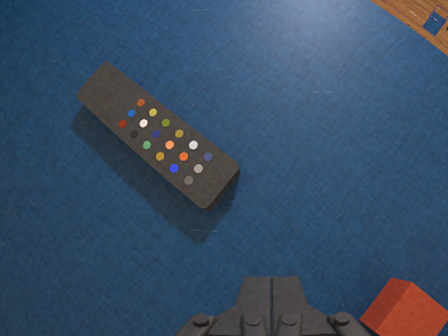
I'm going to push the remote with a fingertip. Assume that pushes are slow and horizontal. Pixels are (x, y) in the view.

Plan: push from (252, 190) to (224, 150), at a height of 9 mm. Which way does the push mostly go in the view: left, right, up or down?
up

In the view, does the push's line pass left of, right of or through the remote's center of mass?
Right of it

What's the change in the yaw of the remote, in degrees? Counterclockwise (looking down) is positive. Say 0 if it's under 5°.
7
